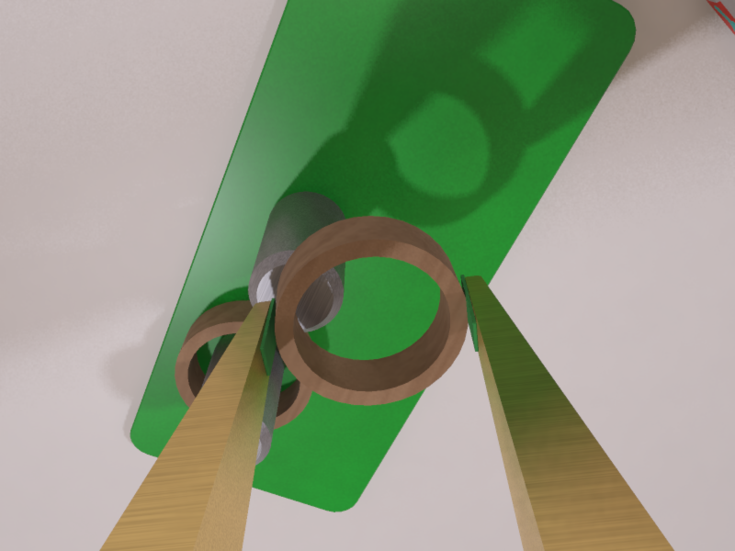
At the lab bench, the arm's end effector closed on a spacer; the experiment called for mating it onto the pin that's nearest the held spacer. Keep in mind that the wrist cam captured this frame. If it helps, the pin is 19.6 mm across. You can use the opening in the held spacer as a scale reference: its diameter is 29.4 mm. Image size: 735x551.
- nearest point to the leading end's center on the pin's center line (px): (294, 304)
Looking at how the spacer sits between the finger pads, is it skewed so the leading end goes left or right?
left
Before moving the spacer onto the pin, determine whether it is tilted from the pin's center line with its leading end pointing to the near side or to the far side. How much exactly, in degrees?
far side, 1°
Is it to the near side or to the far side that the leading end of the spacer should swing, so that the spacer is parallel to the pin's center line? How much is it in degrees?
near side, 1°
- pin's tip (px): (295, 297)
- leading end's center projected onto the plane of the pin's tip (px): (367, 292)
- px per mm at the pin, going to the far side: 4.2
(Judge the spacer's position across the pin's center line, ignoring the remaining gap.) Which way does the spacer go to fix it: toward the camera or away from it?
Away from the camera, 2.7 mm.
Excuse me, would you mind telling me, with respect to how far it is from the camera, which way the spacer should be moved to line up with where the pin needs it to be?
Farther from the camera
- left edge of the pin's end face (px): (256, 294)
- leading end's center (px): (367, 299)
